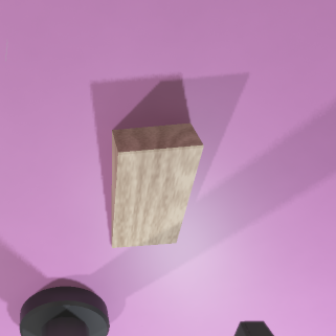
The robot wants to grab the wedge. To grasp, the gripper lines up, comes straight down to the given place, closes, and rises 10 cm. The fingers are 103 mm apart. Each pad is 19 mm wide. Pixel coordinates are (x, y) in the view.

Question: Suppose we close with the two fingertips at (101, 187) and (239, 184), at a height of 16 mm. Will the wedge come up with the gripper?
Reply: Yes
